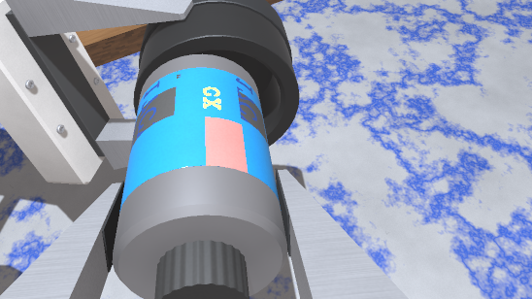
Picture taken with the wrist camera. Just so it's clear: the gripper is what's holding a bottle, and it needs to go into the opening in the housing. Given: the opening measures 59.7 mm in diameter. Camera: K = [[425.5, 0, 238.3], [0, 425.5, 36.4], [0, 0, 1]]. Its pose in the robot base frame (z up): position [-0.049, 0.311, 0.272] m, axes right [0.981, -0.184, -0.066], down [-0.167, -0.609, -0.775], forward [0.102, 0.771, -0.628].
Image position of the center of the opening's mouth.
(217, 105)
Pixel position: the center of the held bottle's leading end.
(200, 100)
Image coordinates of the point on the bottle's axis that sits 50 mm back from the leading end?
(201, 194)
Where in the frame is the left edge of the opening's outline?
(152, 106)
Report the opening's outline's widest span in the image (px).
129 px
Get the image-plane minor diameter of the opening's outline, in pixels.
97 px
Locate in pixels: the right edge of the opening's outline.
(281, 104)
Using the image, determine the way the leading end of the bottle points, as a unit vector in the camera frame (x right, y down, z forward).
[-0.08, -0.53, 0.85]
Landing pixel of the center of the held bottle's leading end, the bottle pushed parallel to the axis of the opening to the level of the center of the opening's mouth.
(200, 94)
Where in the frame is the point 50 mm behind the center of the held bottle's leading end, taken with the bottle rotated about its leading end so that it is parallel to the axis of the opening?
(198, 194)
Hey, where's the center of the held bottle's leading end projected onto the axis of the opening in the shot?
(217, 111)
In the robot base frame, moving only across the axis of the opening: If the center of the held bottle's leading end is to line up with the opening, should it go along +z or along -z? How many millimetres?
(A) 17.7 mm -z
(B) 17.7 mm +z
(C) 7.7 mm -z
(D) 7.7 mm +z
C
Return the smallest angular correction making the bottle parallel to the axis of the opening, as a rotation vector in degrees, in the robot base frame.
[0, 0, -1]
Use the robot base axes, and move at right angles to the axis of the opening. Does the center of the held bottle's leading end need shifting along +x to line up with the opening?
yes
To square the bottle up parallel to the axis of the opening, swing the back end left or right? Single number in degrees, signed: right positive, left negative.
-1
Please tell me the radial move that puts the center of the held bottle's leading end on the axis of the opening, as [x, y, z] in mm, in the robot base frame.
[7.0, -1.7, -7.7]
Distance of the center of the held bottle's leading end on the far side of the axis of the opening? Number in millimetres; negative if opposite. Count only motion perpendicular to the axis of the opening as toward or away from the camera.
-6.9
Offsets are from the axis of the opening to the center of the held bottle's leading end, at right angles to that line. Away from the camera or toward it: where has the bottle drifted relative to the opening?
Toward it
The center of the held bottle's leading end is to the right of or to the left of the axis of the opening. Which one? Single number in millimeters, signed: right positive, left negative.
-7.9
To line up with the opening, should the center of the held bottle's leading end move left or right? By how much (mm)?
right, 7.9 mm
